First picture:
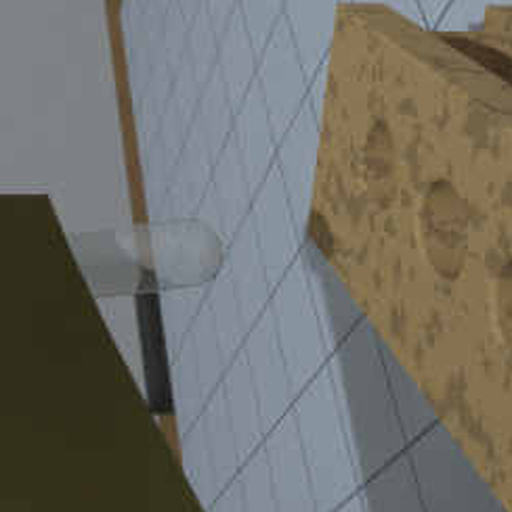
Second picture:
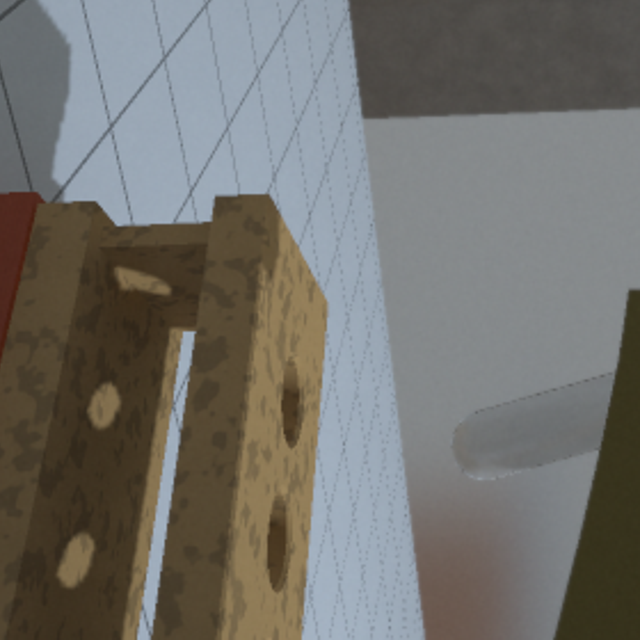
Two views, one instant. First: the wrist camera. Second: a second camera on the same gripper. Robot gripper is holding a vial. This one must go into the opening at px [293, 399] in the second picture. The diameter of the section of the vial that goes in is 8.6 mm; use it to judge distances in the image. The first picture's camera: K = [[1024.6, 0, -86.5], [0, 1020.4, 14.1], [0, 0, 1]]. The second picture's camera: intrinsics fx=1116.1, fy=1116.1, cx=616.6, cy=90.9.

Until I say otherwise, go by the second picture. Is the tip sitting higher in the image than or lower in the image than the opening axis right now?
Lower

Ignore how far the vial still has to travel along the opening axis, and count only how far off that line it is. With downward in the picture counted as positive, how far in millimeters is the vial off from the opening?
+8 mm

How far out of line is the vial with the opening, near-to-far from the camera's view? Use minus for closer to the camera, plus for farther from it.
-10 mm

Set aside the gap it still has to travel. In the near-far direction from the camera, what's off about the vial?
It's too near the camera.

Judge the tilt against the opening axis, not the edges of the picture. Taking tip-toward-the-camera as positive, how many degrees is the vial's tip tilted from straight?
-12 degrees

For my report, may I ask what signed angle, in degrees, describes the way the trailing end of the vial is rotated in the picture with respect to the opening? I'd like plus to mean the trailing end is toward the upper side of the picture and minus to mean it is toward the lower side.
+12°
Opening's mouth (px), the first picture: (376, 165)
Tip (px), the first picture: (222, 248)
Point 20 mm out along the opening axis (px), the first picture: (227, 162)
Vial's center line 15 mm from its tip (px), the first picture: (105, 263)
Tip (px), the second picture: (454, 453)
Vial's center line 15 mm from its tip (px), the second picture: (566, 421)
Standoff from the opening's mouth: 23 mm
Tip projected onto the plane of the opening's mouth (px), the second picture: (272, 463)
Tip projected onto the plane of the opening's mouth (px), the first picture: (401, 251)
